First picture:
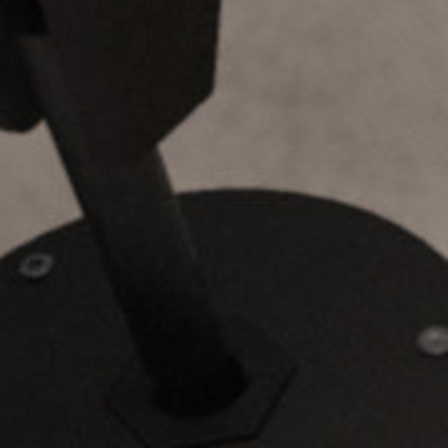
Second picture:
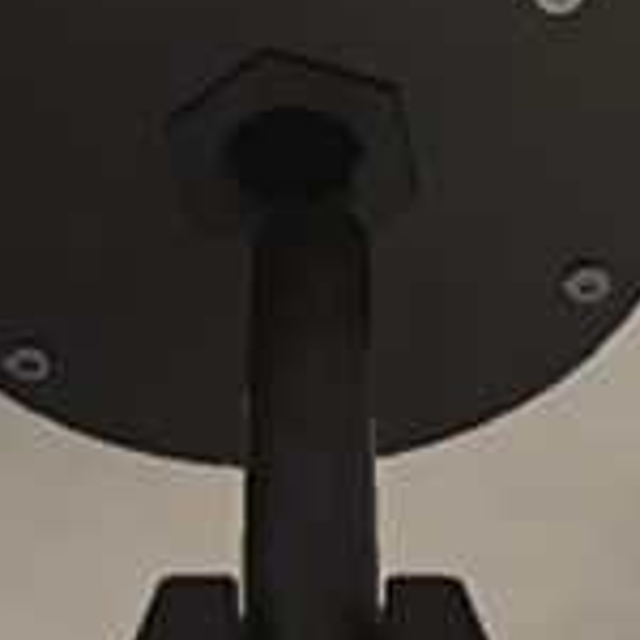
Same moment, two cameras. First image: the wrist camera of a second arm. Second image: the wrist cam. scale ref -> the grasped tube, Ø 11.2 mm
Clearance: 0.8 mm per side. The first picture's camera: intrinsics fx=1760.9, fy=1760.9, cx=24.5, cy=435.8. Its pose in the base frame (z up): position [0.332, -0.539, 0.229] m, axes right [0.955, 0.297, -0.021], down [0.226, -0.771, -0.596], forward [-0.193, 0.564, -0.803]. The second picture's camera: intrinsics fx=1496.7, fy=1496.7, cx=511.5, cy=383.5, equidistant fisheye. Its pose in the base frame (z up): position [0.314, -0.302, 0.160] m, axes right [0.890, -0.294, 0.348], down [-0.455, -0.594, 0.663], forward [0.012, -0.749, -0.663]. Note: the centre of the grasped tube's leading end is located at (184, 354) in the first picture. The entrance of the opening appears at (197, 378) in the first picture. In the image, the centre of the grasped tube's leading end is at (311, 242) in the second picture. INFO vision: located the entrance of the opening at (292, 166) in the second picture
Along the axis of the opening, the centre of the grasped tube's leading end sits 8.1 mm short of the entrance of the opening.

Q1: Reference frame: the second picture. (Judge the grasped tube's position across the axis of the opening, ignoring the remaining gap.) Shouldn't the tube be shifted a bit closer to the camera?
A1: Yes

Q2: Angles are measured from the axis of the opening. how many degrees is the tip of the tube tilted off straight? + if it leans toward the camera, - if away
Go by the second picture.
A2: +5°

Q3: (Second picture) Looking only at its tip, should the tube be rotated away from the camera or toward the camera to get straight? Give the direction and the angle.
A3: Away from the camera, 5°

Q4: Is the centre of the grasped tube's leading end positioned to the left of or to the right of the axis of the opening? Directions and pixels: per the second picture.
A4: Right

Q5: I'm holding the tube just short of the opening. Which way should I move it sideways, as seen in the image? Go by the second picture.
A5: Left.
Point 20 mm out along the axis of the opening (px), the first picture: (168, 269)
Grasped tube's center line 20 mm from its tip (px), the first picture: (145, 248)
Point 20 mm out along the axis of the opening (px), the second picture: (287, 306)
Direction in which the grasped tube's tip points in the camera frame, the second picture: [-0.08, -0.78, 0.62]
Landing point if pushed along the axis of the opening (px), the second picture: (312, 189)
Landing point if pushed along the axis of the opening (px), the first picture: (196, 397)
